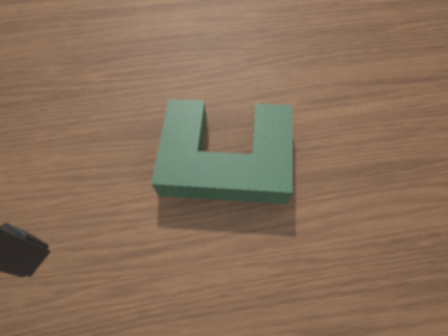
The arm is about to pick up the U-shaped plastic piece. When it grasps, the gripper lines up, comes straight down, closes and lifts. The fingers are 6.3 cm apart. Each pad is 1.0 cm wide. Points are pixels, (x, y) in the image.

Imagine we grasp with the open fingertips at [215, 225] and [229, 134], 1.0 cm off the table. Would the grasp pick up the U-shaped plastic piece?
Yes
